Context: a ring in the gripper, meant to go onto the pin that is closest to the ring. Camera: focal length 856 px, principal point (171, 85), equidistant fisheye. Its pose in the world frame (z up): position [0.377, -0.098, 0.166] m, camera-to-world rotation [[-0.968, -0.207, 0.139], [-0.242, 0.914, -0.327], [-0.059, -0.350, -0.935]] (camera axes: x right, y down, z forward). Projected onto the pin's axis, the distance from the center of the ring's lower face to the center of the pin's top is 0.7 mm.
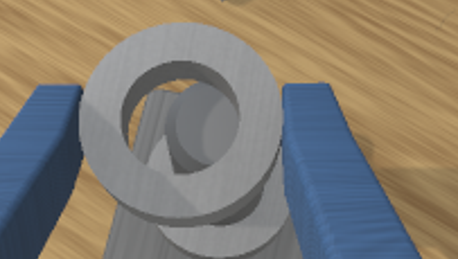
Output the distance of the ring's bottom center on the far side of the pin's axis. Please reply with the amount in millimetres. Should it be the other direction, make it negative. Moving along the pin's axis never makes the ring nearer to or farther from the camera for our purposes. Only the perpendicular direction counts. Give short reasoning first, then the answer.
Bottom at (184, 132), pin at (218, 124)
Gap along the axis ≈ 0.7 mm
Pushed straight on, it lands at (184, 134)
Its miss has a component of 6.4 px towards the camera
Scale that way ≈ 5.74 px/mm
Offset = 6.4 / 5.74 = 1.1 mm
=> -1.1
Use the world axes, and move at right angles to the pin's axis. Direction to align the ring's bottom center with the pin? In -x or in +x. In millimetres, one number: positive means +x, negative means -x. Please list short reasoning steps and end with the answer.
Move right ≈ 5.8 mm, along [-0.95, -0.31, 0.00]
Move away from the camera ≈ 1.1 mm, along [0.31, -0.95, 0.00]
x: 5.8 × -0.95 + 1.1 × 0.31 = -5.2 mm
=> -5.2
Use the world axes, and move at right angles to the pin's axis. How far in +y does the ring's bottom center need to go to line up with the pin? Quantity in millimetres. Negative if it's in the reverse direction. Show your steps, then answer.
Move right ≈ 5.8 mm, along [-0.95, -0.31, 0.00]
Move away from the camera ≈ 1.1 mm, along [0.31, -0.95, 0.00]
y: 5.8 × -0.31 + 1.1 × -0.95 = -2.8 mm
=> -2.8
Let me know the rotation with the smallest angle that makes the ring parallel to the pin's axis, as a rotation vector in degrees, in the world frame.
[1, -1, 0]
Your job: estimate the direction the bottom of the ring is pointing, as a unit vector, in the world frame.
[-0.02, -0.02, -1.00]
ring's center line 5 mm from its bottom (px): (181, 123)
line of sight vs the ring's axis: 17 degrees
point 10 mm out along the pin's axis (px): (218, 104)
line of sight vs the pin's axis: 18 degrees
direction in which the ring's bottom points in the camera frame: [0.09, 0.33, 0.94]
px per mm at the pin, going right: 6.0
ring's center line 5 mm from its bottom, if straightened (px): (182, 123)
